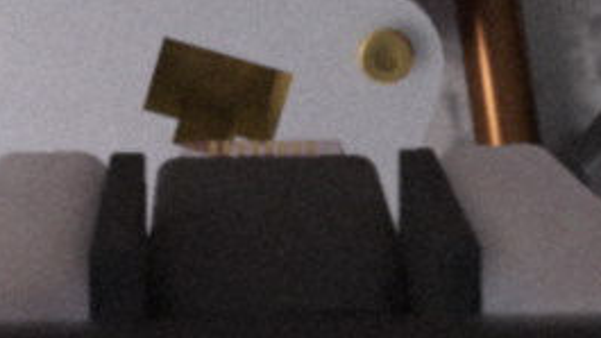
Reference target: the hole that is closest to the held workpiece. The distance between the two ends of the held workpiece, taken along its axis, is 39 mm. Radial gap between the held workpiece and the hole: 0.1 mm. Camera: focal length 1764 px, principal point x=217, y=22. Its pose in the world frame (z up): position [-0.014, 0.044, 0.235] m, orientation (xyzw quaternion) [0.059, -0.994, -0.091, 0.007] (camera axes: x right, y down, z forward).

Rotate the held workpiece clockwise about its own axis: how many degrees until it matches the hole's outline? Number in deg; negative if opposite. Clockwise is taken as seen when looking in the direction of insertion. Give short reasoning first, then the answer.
Across its leading end, its midline runs from x=182, y=184 to x=340, y=181
Matched to the hole, that would run from x=185, y=161 to x=336, y=204
So it's rolled about 17° counterclockwise
Answer: 17

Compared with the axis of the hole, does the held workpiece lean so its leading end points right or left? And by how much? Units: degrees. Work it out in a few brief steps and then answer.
Leading end at x=261, y=182
20 mm back along its center line: x=269, y=275
If it were straight, that would be at x=270, y=269
The difference has a component of 1.1 px left
At about 16.05 px/mm, that's 1.1 / 16.05 = 0.1 mm
Its back end leans asin(0.1 / 20) = 0° that way
Answer: 0°

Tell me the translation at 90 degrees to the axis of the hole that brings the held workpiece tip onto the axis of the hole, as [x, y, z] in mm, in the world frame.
[3.2, -0.7, 0.0]

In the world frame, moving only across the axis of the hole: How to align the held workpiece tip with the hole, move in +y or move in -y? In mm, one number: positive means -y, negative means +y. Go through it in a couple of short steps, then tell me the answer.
Move right ≈ -3.1 mm, along [-0.99, -0.12, 0.00]
Move down in the image ≈ -1.1 mm, along [-0.12, 0.99, 0.00]
y: -3.1 × -0.12 + -1.1 × 0.99 = -0.7 mm
Answer: 0.7

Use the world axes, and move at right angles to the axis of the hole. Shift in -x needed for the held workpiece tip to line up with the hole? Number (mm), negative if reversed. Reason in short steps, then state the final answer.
Move right ≈ -3.1 mm, along [-0.99, -0.12, 0.00]
Move down in the image ≈ -1.1 mm, along [-0.12, 0.99, 0.00]
x: -3.1 × -0.99 + -1.1 × -0.12 = 3.2 mm
Answer: -3.2

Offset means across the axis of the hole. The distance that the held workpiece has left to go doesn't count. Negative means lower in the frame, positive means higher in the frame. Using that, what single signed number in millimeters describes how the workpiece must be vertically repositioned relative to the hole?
+1.1 mm

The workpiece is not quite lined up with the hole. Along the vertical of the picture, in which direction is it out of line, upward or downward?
Downward

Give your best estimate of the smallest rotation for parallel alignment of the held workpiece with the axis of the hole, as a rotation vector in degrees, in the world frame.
[1, 0, 0]

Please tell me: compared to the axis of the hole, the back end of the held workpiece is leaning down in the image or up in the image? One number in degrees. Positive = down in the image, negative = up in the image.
1

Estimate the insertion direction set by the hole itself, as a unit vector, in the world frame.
[0.00, 0.00, -1.00]

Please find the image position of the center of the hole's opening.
x=218, y=91

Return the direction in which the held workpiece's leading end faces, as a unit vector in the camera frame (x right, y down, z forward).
[0.00, -0.20, 0.98]

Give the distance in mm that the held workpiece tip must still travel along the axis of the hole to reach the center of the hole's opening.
Hard to tell from nearly end-on: roughly 19 to 35 mm. A look from the side would help.

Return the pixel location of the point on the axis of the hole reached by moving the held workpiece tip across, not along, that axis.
x=219, y=168

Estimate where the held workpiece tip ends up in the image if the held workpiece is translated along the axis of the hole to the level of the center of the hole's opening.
x=253, y=104
